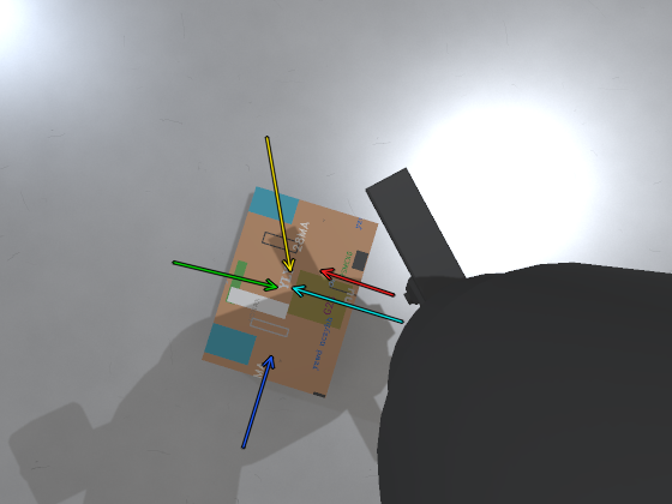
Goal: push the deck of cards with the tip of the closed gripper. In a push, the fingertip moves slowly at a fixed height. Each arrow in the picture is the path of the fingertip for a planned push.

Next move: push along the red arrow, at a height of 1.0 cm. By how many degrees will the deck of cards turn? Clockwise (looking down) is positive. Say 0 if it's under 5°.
-27
